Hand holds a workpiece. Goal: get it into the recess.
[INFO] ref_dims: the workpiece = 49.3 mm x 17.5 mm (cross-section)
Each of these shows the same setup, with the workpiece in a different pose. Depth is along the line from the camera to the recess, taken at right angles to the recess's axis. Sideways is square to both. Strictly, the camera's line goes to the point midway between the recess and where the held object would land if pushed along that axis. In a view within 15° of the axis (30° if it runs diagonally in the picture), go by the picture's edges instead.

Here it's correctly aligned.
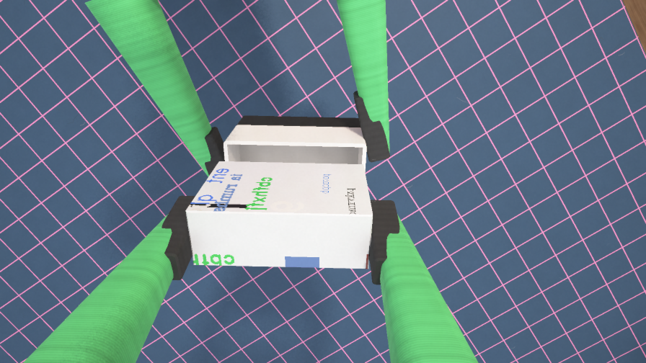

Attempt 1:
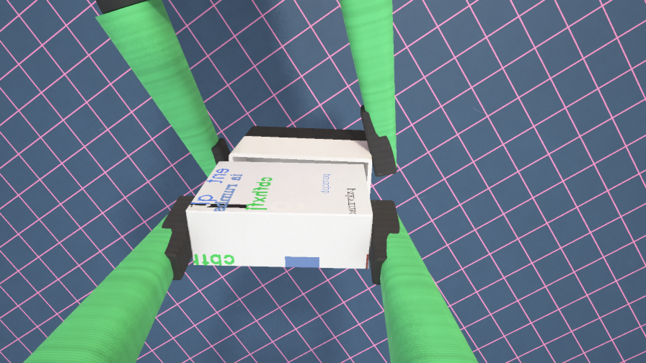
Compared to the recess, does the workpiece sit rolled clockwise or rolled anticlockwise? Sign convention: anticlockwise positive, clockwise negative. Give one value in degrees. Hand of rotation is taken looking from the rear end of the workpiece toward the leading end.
0
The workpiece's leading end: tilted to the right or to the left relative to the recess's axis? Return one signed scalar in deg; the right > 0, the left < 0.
-3
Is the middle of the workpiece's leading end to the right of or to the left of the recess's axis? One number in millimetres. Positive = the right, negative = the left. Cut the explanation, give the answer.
-2.5
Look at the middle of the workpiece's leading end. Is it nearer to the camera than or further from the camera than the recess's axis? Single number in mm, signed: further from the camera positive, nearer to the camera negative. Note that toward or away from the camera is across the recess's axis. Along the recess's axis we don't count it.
-3.7
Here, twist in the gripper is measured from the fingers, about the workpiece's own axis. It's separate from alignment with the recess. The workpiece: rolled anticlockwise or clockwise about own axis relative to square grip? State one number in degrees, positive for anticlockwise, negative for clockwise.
0
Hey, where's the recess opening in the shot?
[300, 182]

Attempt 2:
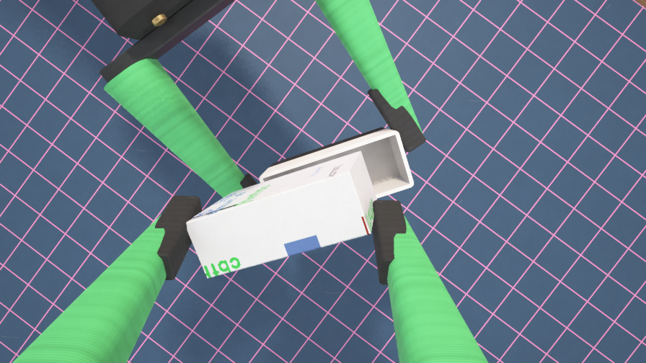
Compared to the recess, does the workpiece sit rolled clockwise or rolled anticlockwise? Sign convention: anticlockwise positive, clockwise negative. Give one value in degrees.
+1
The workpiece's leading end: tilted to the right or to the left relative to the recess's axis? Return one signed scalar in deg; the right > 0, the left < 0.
+10
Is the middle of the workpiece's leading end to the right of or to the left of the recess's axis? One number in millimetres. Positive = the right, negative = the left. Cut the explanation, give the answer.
-12.2
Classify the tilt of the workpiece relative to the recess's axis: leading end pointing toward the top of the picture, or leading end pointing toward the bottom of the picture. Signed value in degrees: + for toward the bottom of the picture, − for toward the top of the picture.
-3
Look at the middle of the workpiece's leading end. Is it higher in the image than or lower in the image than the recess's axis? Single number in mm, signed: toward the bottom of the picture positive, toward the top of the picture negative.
+3.9
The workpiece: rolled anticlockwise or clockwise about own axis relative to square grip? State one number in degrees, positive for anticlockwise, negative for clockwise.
+21
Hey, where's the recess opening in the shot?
[336, 181]

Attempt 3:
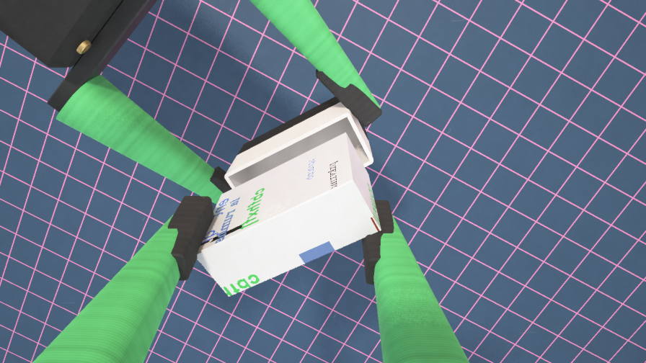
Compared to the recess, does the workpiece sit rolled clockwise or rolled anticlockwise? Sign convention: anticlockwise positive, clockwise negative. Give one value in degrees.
0
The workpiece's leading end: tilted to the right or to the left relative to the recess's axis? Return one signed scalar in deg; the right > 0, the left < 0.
-2
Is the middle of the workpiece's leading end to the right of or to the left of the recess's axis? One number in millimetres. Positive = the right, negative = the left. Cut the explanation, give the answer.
-0.2
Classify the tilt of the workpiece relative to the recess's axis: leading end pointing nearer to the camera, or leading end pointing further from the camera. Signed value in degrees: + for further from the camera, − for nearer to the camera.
-2
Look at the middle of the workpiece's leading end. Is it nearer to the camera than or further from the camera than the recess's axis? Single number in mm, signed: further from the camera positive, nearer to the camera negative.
+0.7
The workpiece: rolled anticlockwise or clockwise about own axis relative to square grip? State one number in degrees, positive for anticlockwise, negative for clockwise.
+29
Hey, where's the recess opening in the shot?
[298, 169]

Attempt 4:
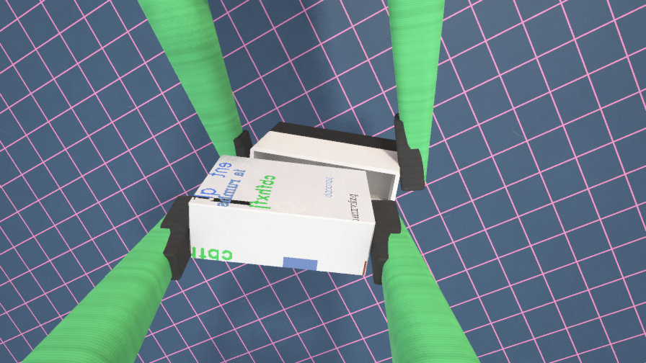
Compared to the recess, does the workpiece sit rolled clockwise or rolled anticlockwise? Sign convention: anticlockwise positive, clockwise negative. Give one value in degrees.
0
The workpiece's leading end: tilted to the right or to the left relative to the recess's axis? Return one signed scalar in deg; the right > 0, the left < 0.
-9
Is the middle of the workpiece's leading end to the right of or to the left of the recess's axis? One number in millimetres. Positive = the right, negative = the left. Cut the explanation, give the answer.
-9.2
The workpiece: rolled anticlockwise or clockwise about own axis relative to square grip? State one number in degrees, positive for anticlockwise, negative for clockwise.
-6
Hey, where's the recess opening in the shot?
[320, 186]

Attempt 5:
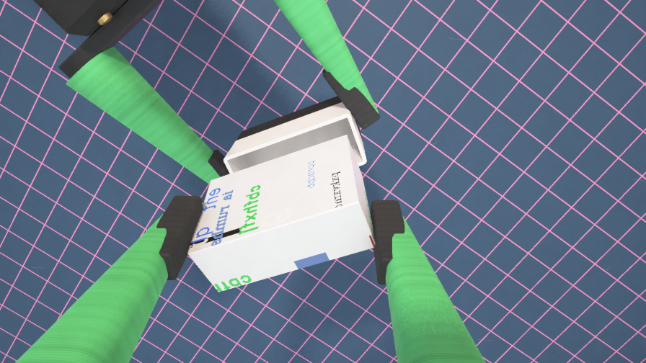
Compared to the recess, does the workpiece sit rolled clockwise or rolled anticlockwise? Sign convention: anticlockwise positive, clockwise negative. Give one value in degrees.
0
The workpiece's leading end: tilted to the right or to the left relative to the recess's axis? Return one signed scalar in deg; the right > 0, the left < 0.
-6
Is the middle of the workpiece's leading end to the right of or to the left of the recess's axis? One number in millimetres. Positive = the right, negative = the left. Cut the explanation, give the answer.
-1.4
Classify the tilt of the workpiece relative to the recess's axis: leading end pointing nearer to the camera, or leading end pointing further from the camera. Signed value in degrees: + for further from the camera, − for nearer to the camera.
-10
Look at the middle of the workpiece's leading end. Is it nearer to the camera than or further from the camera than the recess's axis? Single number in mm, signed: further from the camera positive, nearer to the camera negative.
-2.1
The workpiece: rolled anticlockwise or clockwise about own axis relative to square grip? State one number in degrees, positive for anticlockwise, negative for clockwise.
+21
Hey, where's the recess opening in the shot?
[294, 160]

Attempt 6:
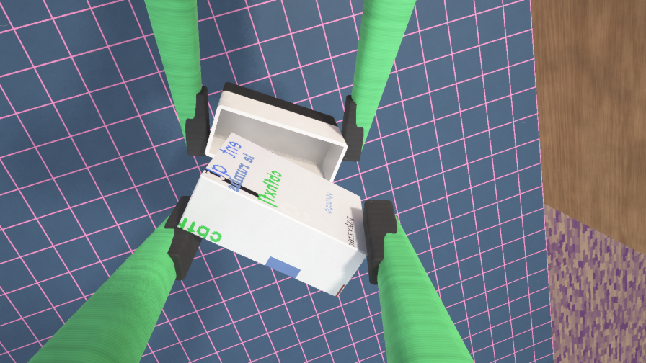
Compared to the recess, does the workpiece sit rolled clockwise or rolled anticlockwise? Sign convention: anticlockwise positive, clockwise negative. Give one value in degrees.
-8
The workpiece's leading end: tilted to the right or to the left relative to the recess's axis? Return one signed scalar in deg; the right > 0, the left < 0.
+9
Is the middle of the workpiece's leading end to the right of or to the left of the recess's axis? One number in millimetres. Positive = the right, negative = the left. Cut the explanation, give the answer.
+2.0
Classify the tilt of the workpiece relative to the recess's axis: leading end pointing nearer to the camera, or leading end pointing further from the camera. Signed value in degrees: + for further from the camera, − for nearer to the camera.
+4
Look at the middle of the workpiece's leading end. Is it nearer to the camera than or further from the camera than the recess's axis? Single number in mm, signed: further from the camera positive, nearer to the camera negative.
+2.7
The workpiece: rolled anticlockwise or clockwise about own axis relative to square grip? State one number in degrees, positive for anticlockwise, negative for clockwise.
-28
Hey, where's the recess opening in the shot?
[278, 149]
